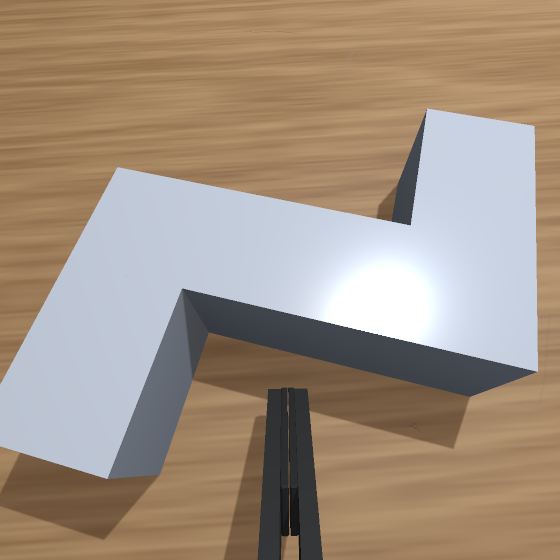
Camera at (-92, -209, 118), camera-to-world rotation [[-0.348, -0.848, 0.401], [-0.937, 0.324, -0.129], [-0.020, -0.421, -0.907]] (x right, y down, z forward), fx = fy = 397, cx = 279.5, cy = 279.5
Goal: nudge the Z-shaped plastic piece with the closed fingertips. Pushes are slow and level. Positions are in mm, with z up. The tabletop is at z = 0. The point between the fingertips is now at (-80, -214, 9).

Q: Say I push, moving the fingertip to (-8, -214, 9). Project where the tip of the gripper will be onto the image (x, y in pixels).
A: (213, 198)

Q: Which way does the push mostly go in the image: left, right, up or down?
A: up

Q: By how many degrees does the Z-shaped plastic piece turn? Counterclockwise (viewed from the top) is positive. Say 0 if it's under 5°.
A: -32
